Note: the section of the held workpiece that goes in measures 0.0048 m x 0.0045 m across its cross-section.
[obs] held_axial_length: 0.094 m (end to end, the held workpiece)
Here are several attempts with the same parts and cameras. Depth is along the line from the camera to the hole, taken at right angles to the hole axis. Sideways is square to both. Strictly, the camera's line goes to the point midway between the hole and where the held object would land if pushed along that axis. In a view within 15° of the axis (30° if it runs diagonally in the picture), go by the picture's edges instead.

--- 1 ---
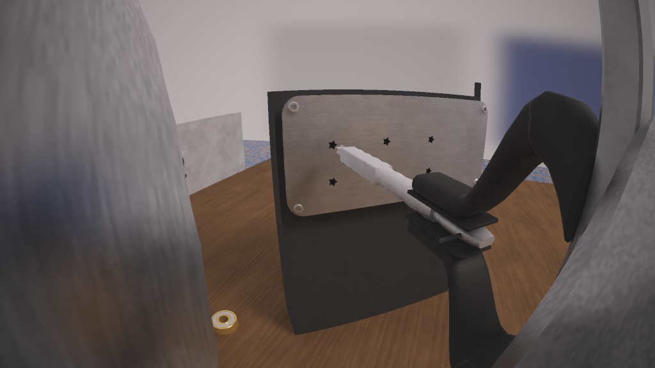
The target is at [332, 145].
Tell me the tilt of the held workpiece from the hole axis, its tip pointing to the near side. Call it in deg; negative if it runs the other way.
0.0
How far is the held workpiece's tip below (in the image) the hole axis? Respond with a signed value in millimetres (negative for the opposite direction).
0.0
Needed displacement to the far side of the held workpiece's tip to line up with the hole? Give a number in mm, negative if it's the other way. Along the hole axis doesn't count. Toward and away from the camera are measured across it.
0.0
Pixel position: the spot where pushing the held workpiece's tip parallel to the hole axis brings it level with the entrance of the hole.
[332, 145]

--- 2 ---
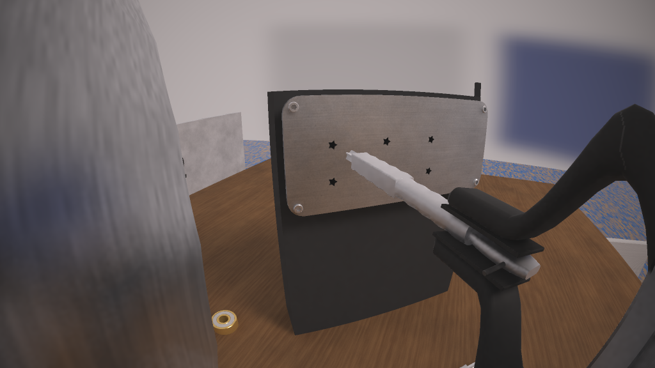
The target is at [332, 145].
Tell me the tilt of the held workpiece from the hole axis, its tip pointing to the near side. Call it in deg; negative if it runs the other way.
0.1
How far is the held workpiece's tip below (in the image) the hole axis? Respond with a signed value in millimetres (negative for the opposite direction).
-0.1
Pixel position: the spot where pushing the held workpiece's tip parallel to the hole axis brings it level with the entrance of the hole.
[332, 144]

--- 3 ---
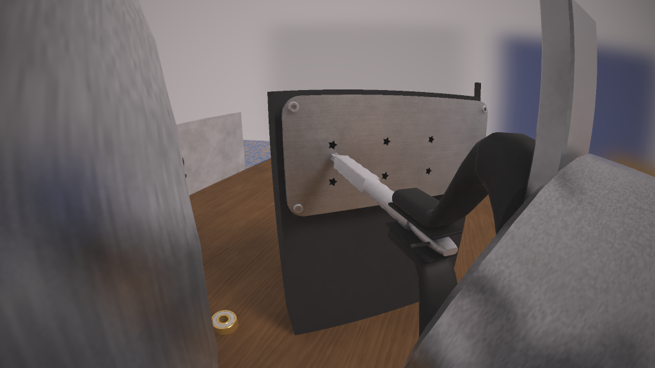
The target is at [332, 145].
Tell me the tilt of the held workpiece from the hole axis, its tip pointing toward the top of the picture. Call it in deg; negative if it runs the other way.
1.8
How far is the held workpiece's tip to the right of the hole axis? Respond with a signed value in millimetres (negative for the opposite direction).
0.9
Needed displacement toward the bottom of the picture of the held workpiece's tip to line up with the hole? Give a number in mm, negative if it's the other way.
-6.3
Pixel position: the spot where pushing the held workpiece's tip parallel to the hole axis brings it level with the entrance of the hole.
[334, 156]

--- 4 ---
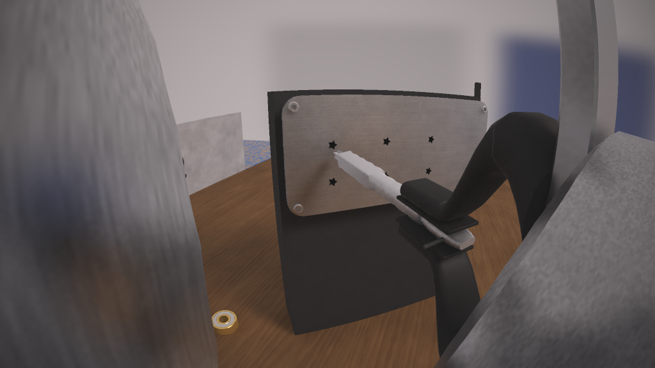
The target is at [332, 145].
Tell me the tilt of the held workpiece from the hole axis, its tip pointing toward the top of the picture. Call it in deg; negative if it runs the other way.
0.0
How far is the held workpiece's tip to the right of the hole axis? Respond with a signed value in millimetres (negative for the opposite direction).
0.9
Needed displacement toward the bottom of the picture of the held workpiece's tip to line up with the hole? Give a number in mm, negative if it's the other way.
-3.8
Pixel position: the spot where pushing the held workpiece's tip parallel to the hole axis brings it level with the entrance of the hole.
[334, 152]

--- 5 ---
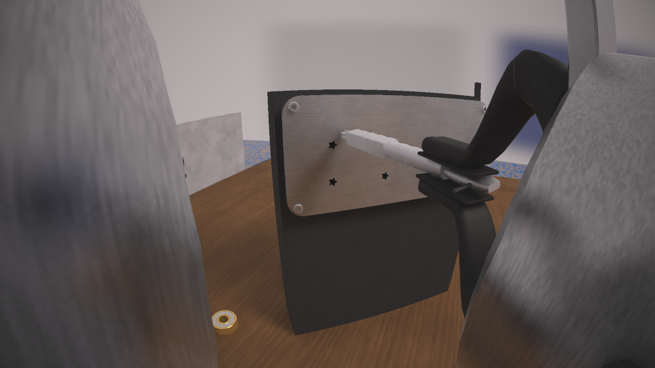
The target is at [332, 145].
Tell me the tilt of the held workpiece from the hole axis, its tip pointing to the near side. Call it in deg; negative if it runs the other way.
1.7
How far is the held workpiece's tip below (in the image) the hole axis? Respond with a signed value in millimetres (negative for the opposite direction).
-7.9
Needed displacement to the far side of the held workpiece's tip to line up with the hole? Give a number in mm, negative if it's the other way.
-2.0
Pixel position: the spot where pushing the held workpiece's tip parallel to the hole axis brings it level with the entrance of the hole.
[342, 133]

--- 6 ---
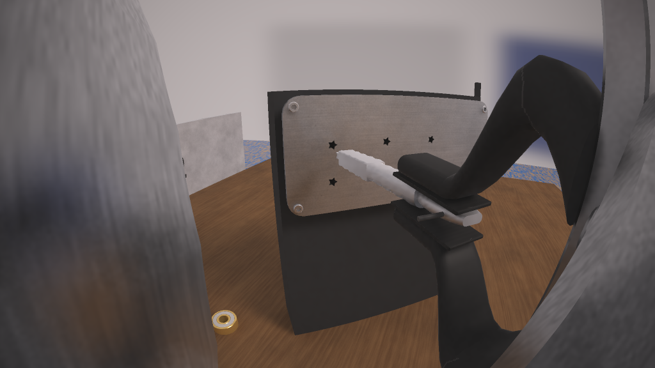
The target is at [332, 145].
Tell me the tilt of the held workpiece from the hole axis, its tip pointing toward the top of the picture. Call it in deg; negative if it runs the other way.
-5.7
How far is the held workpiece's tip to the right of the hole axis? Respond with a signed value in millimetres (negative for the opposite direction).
-0.3
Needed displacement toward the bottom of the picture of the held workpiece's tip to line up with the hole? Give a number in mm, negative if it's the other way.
-2.4
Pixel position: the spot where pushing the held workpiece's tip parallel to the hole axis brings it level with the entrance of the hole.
[331, 149]

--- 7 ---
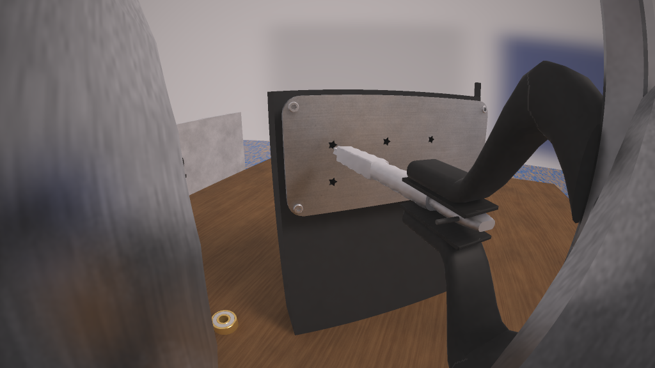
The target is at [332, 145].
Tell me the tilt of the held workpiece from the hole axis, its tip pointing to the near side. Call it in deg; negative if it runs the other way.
-2.2
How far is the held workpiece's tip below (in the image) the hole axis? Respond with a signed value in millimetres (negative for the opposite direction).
1.1
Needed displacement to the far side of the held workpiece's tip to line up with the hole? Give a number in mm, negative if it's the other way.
1.7
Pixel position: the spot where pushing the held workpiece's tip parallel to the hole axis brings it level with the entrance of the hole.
[328, 145]

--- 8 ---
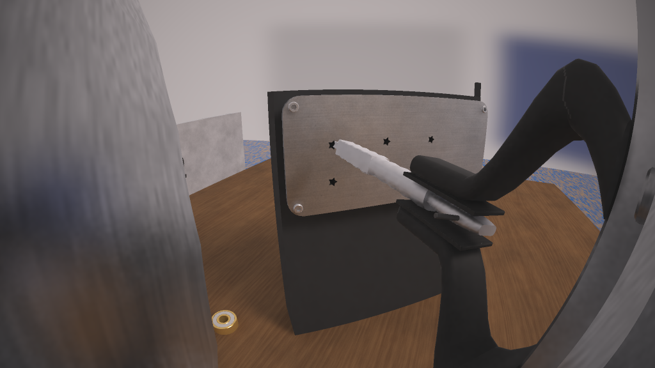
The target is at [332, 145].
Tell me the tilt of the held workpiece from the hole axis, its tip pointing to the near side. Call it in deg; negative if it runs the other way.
-2.8
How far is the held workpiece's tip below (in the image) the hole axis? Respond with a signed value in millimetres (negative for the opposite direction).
-1.4
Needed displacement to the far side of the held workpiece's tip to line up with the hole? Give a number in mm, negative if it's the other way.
4.1
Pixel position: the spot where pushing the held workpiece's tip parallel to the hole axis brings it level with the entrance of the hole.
[327, 139]
